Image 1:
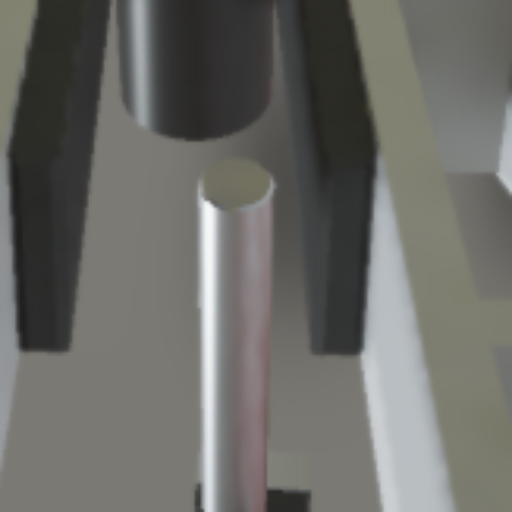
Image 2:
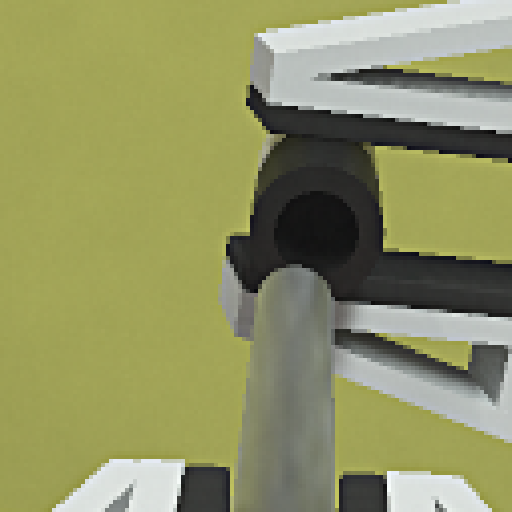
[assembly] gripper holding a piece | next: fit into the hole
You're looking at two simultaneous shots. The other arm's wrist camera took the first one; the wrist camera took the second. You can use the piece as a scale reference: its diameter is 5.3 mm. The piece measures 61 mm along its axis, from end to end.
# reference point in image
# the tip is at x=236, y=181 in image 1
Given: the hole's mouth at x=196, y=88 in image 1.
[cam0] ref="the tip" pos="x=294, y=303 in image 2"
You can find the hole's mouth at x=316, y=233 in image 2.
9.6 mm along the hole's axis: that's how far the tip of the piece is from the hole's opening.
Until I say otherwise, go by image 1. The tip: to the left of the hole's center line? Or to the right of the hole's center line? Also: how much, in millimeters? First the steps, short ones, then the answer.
Tip at x=236, y=181, hole at x=196, y=88
Gap along the axis ≈ 9.6 mm
Pushed straight in, it lands at x=236, y=76
Its miss has a component of 40.4 px to the right
Scale that way ≈ 15.29 px/mm
Offset = 40.4 / 15.29 = 2.6 mm
=> Right, 2.6 mm

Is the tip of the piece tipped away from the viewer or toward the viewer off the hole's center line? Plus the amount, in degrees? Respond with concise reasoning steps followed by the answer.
Tip at x=236, y=181
30 mm back along its center line: x=234, y=447
If it were straight, that would be at x=234, y=447
The difference has a component of 0.0 px toward the viewer
At about 10.76 px/mm, that's 0.0 / 10.76 = 0.0 mm
Its back end leans asin(0.0 / 30) = 0° that way
=> 0°

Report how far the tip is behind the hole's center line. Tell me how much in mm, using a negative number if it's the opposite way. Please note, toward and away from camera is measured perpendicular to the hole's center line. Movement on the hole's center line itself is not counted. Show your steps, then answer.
Image 1: tip at x=236, y=181, hole at x=196, y=88
Image 2: tip at x=294, y=303, hole at x=316, y=233
Let g be the gap along the axis, d the offset away from image 1's camera, and s the offset to the right in image 1
s ≈ 2.6 mm
In image 1 it looks 6.5 mm out along the axis: 0.75 g - 0.66 d + 0.01 s = 6.5
In image 2 it looks -1.4 mm across the axis (right is positive): -0.99 d - 0.14 s = -1.4
Solving: g = 9.6 mm, d = 1.0 mm
=> +1.0

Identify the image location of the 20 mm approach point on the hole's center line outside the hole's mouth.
x=199, y=294

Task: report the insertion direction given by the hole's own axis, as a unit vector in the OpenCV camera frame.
[-0.02, -0.82, -0.57]

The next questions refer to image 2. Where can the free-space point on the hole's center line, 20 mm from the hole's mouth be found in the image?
x=315, y=310

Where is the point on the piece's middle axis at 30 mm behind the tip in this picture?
x=286, y=454

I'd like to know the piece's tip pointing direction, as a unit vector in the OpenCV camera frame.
[0.05, -0.45, 0.89]

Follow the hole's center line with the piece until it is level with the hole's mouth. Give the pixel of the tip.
x=296, y=267

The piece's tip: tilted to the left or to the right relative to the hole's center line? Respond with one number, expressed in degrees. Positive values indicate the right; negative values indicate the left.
0

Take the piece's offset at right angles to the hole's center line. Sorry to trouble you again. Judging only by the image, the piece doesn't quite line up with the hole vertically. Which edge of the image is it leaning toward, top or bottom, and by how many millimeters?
Bottom, 2.5 mm

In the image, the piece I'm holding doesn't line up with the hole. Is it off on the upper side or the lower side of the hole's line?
lower

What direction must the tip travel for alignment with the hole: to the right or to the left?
Right

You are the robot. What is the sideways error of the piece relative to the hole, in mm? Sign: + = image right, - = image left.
-1.4 mm
